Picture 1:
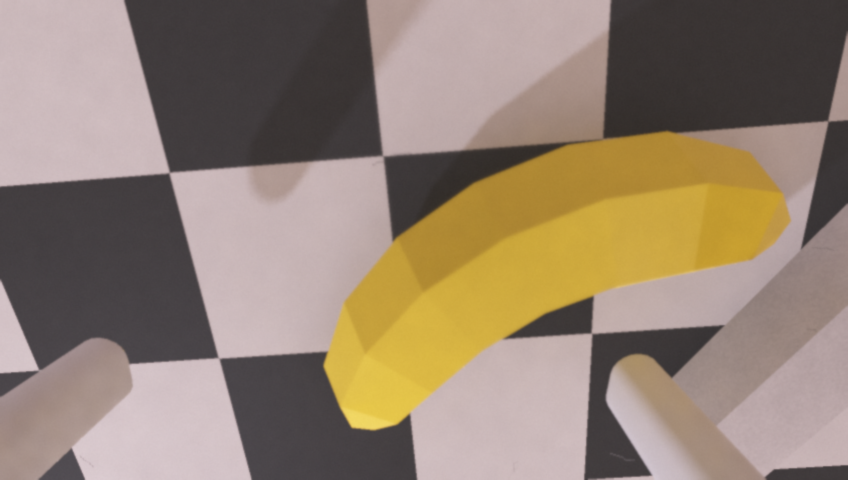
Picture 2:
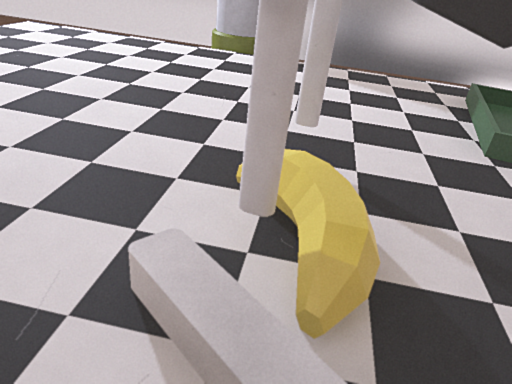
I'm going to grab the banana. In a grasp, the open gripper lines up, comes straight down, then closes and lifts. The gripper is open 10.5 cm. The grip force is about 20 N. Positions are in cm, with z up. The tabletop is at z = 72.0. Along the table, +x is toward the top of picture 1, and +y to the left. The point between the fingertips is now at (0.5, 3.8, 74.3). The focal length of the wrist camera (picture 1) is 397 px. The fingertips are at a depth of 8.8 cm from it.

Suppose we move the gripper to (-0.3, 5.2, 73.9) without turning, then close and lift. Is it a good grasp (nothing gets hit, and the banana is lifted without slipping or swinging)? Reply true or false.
false
